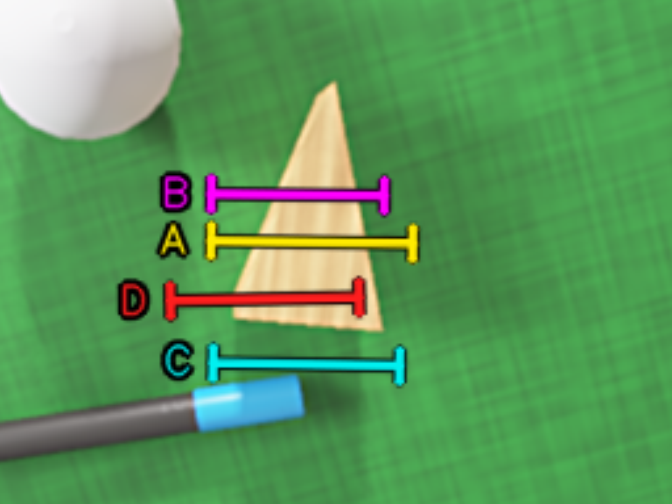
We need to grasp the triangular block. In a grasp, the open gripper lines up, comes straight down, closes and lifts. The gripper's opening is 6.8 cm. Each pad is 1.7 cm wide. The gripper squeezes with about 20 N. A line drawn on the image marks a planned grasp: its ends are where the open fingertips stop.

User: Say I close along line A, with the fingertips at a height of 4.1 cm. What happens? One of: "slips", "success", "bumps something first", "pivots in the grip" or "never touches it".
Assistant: success
